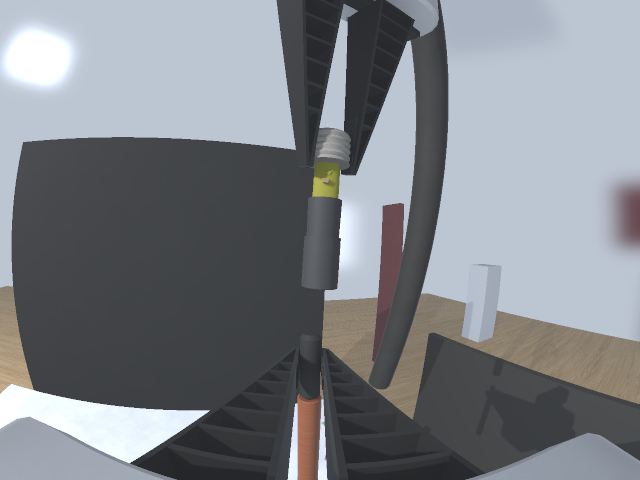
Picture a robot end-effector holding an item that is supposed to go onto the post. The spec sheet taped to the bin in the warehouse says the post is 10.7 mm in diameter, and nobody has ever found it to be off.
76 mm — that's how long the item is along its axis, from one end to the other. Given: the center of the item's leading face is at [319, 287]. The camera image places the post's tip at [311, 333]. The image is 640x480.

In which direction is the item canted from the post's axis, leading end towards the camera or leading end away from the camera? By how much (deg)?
2° towards

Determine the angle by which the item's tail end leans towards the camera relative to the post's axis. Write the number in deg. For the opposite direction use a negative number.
-2

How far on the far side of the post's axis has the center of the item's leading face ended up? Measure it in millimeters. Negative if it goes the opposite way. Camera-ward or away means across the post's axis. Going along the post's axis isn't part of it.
2.0
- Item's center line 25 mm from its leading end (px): [322, 235]
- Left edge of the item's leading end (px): [301, 286]
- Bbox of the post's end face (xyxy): [304, 331, 318, 335]
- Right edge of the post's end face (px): [318, 333]
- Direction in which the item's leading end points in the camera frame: [-0.07, 1.00, -0.03]
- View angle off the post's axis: 70°
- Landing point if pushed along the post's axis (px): [317, 332]
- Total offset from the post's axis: 3.8 mm
